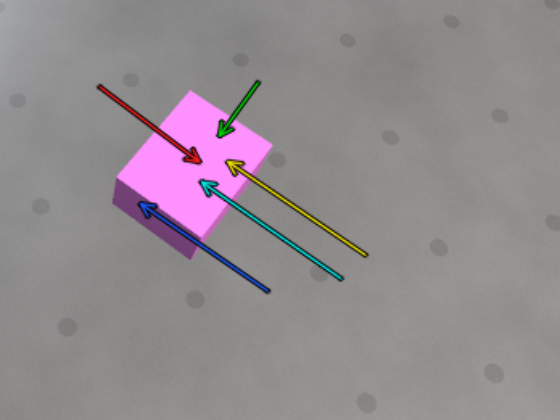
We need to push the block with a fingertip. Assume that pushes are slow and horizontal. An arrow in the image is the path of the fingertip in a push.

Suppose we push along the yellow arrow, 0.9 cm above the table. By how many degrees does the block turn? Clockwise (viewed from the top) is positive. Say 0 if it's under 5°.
-19
